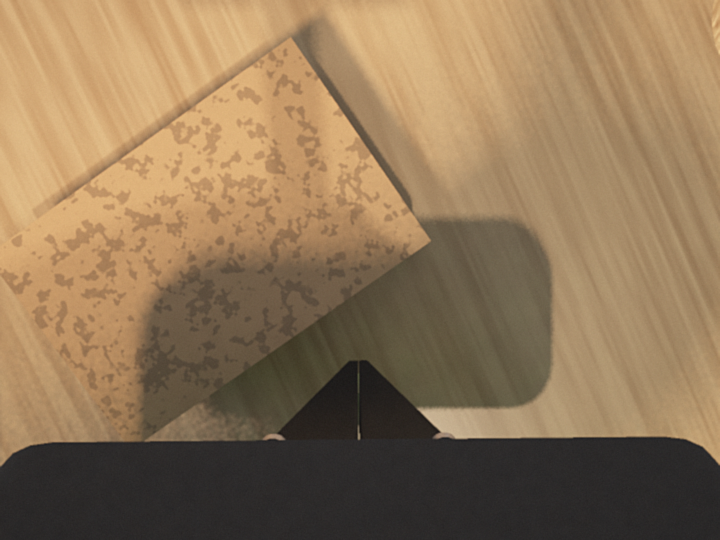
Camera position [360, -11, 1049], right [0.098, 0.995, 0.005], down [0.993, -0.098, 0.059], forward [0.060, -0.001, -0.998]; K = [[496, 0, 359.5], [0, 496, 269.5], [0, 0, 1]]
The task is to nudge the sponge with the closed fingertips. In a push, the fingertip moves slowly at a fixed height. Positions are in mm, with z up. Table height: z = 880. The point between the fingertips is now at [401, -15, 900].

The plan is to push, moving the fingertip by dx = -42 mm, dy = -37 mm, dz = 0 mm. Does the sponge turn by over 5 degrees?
No.
